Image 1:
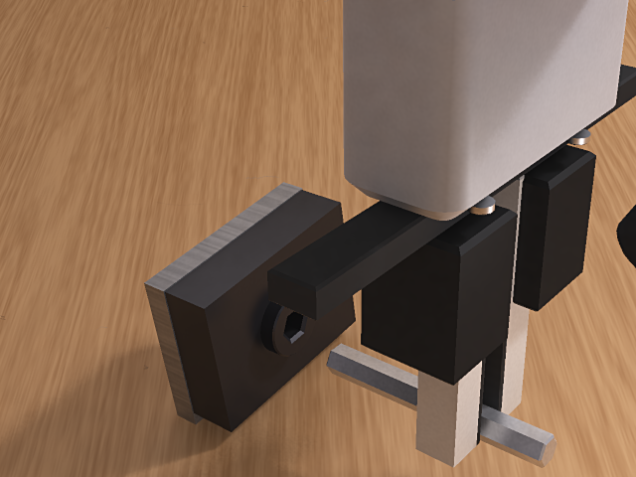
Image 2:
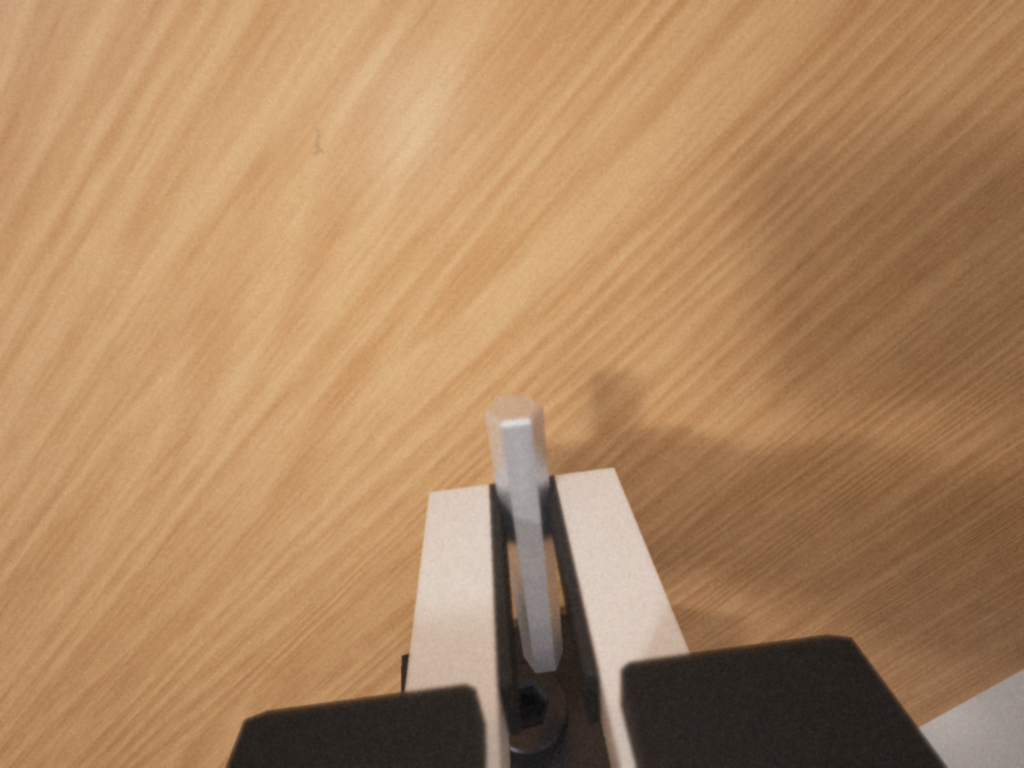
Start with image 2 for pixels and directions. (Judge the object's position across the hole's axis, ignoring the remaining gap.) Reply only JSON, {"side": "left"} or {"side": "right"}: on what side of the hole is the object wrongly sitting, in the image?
{"side": "right"}
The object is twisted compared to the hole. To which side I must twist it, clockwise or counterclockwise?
Counterclockwise
